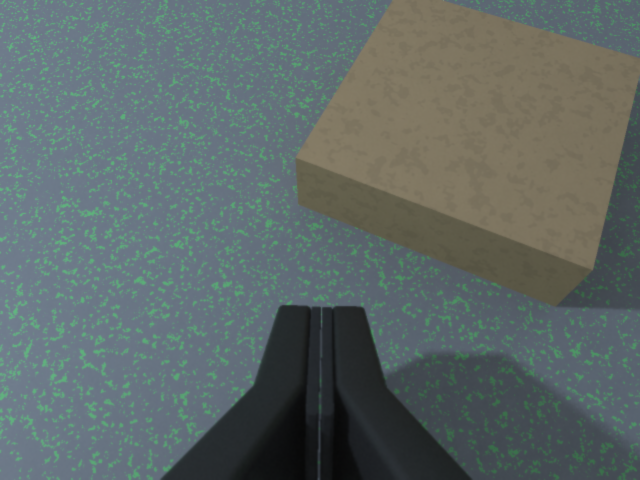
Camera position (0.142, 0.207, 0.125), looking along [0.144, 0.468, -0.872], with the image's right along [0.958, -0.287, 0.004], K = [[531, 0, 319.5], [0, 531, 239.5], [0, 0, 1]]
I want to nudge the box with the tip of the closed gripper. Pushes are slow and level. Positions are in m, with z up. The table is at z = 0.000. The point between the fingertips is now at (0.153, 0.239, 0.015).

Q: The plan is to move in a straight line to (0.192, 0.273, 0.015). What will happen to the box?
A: It slides along with almost no turn.

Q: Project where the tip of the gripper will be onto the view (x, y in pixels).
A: (432, 186)

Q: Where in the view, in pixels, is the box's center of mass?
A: (470, 132)

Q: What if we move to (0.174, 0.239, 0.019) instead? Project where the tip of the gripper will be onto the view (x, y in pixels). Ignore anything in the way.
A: (419, 320)

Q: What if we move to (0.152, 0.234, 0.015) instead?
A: (326, 378)

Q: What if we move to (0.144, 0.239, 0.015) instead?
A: (279, 365)
